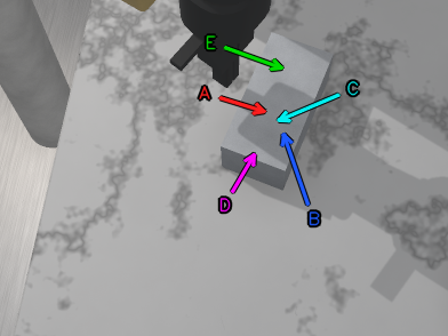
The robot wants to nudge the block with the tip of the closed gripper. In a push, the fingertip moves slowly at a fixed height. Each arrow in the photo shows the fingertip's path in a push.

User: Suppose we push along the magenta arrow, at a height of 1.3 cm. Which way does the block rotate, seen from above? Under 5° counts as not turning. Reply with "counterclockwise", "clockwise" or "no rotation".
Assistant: no rotation
